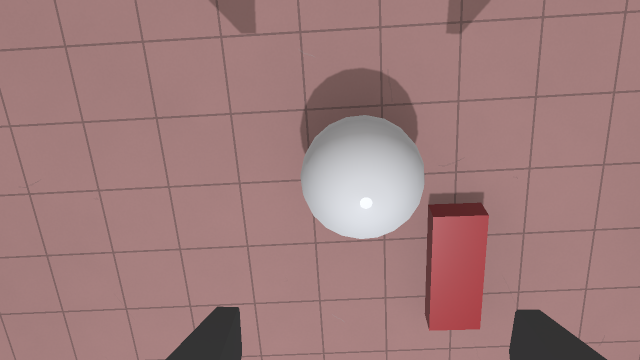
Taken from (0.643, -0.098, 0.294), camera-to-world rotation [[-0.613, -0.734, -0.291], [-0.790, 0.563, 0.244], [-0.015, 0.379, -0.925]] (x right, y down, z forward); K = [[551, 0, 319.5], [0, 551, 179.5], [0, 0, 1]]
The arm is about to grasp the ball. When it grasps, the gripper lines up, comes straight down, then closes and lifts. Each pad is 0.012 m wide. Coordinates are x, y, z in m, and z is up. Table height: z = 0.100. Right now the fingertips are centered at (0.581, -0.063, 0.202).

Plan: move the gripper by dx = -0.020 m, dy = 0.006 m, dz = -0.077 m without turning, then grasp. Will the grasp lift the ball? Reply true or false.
false
